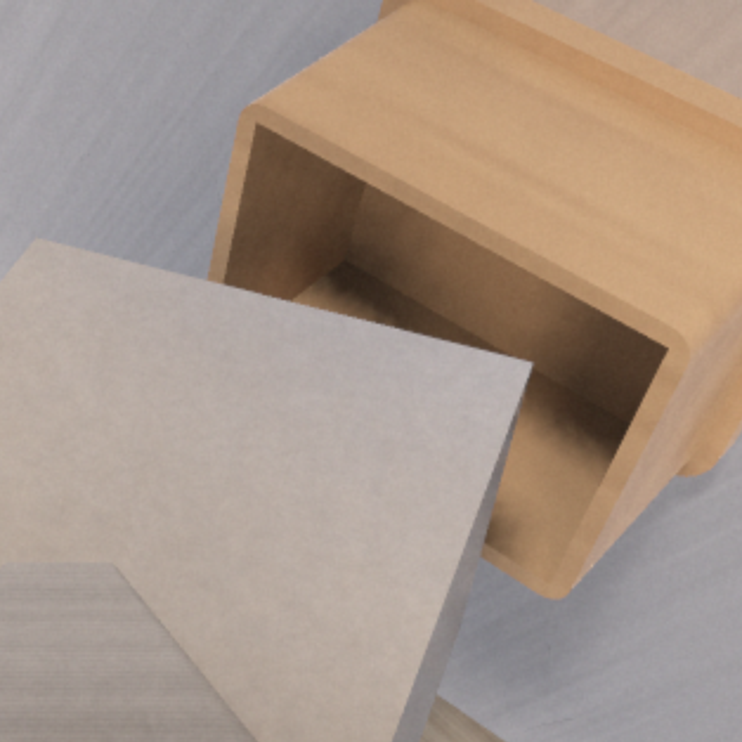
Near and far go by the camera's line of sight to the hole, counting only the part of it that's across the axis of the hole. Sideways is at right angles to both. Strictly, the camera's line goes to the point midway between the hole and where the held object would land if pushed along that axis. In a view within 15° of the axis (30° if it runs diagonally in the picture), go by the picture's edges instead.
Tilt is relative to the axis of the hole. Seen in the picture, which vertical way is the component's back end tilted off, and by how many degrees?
Down, 15°

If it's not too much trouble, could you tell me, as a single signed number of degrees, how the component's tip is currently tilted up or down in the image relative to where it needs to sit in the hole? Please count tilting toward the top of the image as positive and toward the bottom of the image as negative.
+15°

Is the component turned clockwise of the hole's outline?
No.

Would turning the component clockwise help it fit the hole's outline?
Yes.

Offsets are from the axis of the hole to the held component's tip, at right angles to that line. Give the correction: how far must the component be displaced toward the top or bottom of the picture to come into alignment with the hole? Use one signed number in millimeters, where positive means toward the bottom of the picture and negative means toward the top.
+3 mm

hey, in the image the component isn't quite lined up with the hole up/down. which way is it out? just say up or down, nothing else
up

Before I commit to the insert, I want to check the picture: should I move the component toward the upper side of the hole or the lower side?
Move it toward the lower side in the picture.

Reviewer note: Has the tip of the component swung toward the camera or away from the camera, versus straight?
The tip has swung 10° away from the camera.
